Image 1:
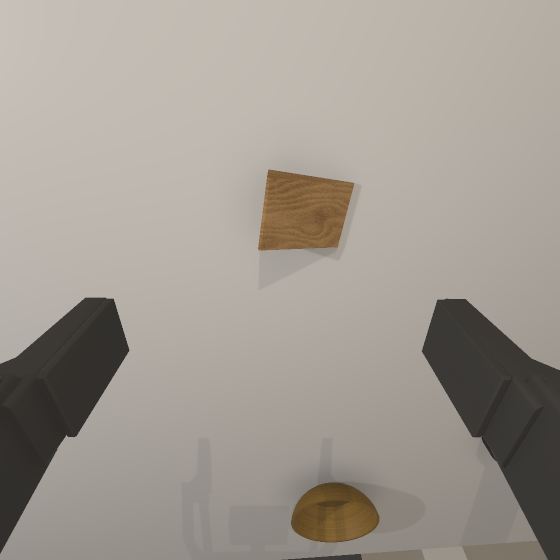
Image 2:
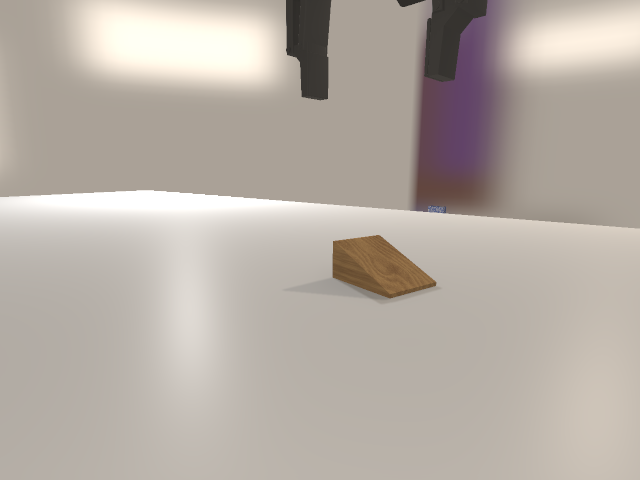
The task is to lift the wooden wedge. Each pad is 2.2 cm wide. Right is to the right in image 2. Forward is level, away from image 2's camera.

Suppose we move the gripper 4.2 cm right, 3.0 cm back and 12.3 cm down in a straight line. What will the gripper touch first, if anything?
The wooden wedge
